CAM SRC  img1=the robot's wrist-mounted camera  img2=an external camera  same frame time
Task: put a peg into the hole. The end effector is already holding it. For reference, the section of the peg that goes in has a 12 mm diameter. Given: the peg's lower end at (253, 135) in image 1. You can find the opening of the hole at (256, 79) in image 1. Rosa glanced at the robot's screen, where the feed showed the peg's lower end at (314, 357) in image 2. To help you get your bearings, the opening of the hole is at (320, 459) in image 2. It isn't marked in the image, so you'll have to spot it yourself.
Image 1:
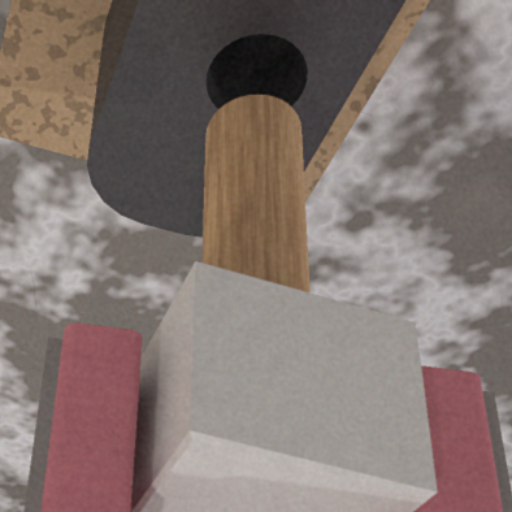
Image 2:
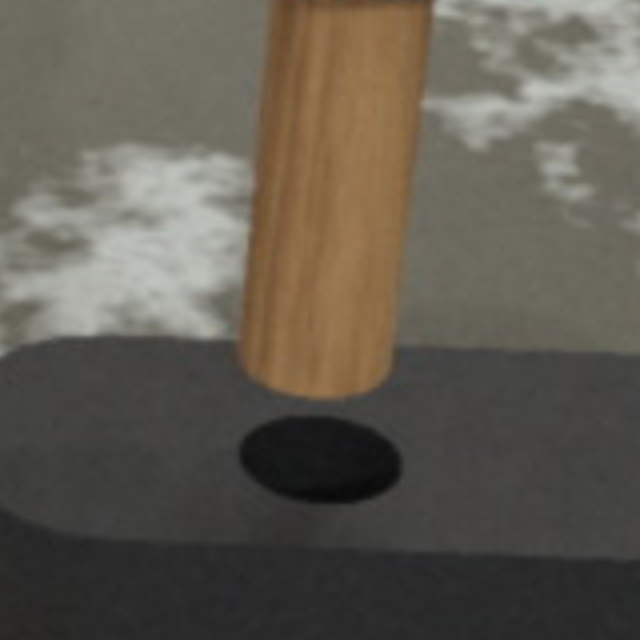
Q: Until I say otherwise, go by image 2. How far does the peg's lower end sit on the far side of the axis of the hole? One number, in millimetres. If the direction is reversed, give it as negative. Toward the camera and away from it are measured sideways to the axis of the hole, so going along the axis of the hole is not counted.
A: -0.3
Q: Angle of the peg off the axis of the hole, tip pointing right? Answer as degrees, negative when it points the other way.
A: 0
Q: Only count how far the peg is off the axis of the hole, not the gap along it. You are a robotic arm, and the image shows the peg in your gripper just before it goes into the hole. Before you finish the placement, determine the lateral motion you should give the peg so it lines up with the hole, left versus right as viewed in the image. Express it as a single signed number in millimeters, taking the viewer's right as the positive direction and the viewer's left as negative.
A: +1.4 mm
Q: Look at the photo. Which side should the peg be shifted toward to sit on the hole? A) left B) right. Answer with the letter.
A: B
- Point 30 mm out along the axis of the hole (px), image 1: (258, 239)
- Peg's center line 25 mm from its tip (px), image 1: (254, 276)
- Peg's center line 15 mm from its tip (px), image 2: (331, 191)
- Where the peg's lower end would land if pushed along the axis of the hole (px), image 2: (303, 459)
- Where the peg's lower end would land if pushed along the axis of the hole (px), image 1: (252, 88)
